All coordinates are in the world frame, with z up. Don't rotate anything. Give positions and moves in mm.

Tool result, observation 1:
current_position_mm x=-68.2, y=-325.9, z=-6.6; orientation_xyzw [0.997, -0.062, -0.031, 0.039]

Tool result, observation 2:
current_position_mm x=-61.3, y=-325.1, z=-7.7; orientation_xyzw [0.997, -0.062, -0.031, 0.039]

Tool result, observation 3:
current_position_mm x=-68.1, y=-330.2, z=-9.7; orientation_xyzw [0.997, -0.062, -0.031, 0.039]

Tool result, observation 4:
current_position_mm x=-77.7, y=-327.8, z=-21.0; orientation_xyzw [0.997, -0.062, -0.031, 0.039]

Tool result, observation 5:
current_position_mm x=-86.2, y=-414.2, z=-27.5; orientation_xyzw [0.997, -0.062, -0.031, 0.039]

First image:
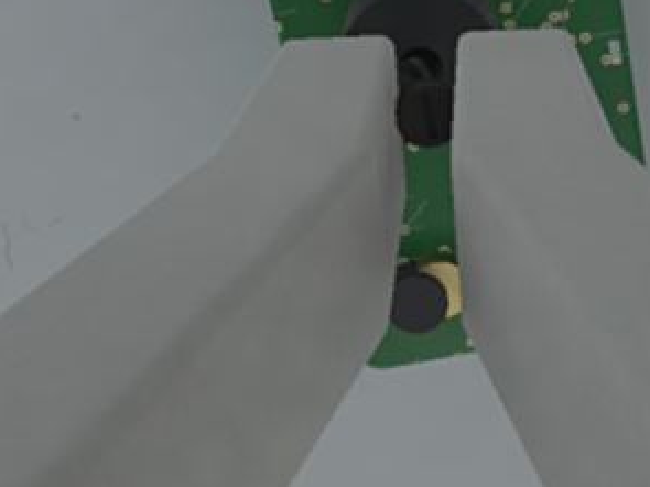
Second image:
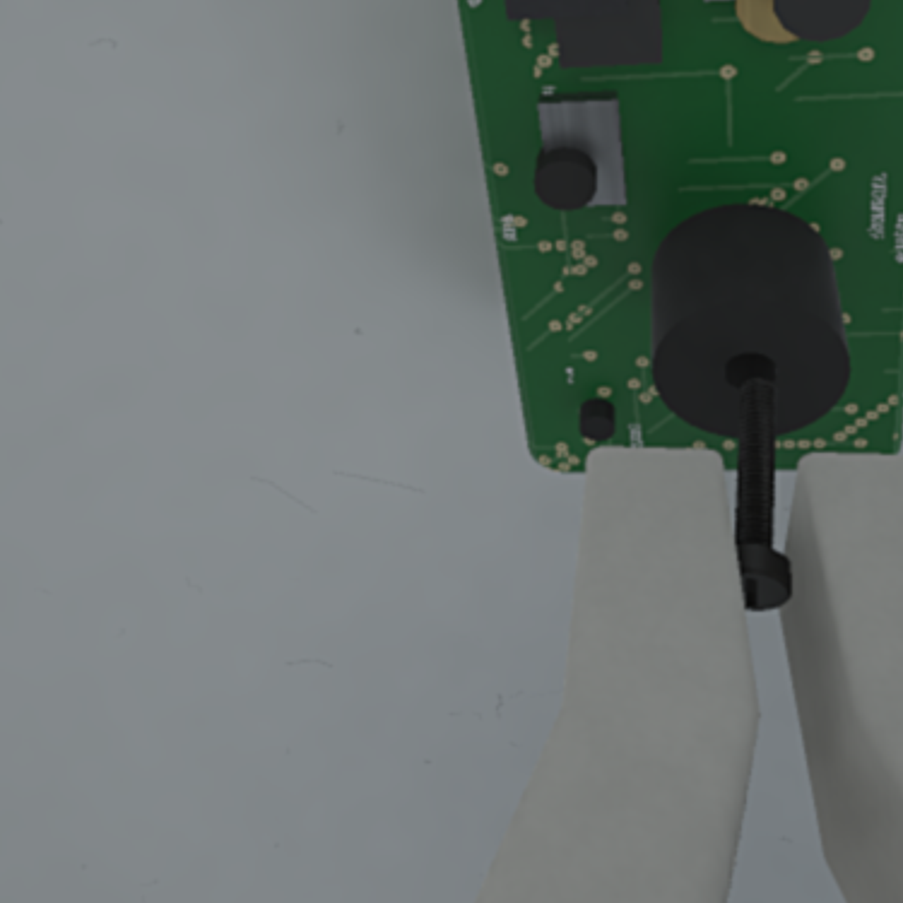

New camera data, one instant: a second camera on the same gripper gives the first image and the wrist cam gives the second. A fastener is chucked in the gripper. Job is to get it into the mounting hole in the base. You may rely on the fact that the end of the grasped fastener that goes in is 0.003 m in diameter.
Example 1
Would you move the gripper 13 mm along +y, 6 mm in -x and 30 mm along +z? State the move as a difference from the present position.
x=-6.0, y=13.0, z=30.0
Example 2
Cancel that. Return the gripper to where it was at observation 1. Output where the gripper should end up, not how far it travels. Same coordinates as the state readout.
x=-68.2, y=-325.9, z=-6.6
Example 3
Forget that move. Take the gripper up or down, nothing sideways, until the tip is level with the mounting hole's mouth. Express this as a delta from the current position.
x=0.0, y=0.0, z=-1.6
